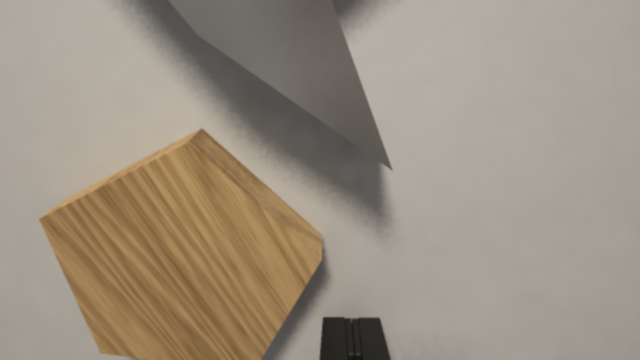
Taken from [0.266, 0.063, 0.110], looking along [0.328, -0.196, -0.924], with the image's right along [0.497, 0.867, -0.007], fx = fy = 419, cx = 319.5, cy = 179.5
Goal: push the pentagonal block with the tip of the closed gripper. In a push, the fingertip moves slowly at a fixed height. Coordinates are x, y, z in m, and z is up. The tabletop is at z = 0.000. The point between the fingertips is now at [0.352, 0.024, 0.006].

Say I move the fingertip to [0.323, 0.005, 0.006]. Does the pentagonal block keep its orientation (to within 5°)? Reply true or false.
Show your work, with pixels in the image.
The push goes from [350, 330] to [247, 288].
In the image, it goes mostly left.
The center of mass is at [188, 263].
The push's line passes through the center of mass.
Pushing left, through the center of mass, slides it with almost no turn.
Answer: true
